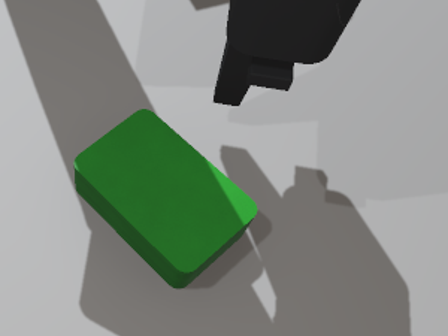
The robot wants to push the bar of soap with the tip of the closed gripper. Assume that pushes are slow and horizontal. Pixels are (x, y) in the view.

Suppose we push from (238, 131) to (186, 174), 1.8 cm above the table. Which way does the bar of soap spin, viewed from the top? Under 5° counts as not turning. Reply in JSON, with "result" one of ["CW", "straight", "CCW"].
{"result": "straight"}
